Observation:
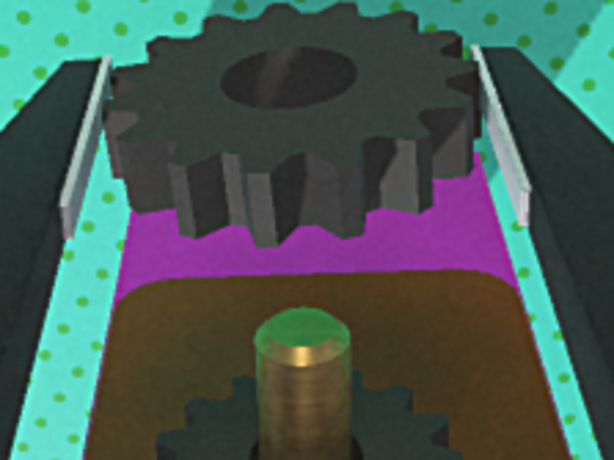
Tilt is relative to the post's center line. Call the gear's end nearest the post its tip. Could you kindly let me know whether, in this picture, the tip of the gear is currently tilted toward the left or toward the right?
The tip is tilted toward the right.
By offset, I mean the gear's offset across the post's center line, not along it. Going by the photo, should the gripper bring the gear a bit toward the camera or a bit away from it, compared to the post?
A bit away from the camera, 4.6 mm.
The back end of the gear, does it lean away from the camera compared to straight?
No
